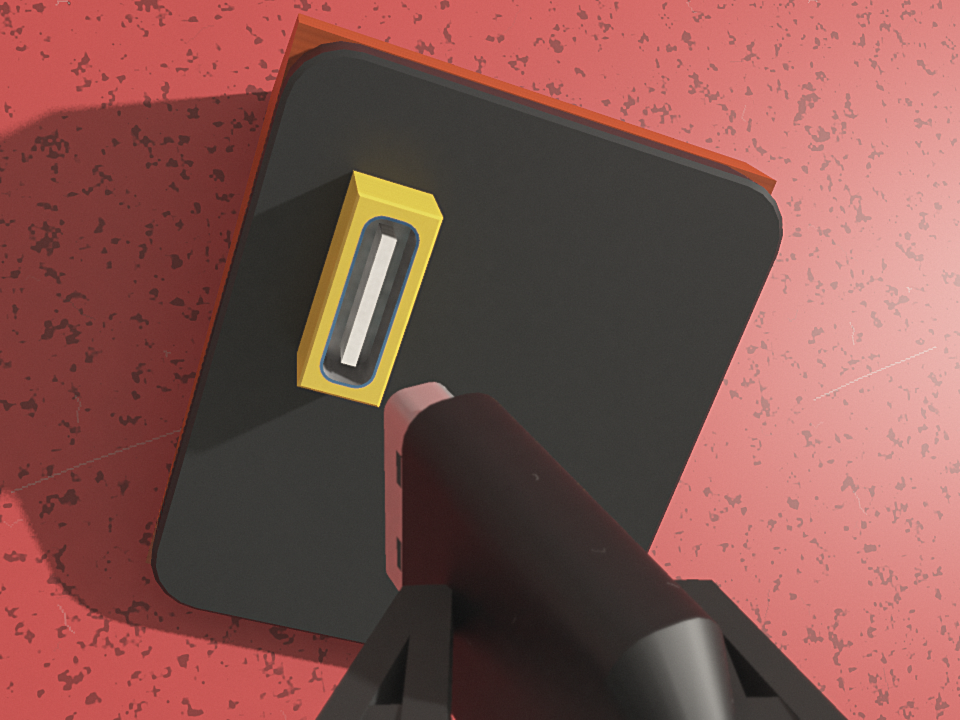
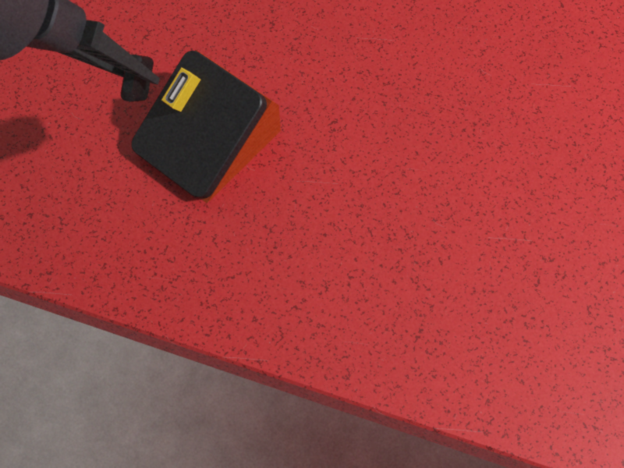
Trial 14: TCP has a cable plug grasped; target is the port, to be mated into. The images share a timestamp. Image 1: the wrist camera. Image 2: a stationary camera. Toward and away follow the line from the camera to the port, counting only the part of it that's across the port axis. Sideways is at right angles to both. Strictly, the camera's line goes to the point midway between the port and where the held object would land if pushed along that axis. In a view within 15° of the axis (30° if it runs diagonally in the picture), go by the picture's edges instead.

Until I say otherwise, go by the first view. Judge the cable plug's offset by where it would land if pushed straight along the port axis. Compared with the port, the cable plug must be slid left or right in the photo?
Left
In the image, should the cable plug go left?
Yes
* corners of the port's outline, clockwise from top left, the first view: (370, 214), (420, 229), (367, 389), (318, 376)
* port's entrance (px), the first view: (368, 304)
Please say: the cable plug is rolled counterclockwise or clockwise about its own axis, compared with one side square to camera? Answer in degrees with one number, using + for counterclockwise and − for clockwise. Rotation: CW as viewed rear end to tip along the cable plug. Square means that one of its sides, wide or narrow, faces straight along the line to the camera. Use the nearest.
-30
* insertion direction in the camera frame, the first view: [-0.13, -0.36, 0.92]
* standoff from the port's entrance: 49 mm
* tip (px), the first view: (414, 484)
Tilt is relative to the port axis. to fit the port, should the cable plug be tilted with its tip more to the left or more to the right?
right
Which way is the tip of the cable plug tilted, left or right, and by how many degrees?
Left, 18 degrees
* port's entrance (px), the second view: (176, 87)
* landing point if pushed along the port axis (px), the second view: (177, 93)
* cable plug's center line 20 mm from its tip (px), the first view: (505, 597)
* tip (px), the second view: (145, 78)
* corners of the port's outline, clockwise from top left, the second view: (181, 71), (188, 76), (171, 103), (165, 98)
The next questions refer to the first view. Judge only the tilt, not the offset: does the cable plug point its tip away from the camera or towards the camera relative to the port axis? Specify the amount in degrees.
12° towards
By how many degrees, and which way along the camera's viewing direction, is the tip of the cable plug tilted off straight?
12° toward the camera
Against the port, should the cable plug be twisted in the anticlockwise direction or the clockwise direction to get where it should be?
clockwise
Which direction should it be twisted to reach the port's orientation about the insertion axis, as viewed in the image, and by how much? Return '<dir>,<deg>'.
clockwise,20
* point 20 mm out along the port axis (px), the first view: (377, 354)
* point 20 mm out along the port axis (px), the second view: (164, 81)
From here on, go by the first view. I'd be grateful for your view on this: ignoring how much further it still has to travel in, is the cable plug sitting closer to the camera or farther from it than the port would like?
farther
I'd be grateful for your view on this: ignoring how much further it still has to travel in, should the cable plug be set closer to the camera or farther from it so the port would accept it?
closer
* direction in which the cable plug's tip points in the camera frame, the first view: [-0.46, -0.46, 0.76]
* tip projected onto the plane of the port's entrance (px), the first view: (383, 329)
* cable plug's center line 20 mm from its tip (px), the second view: (139, 78)
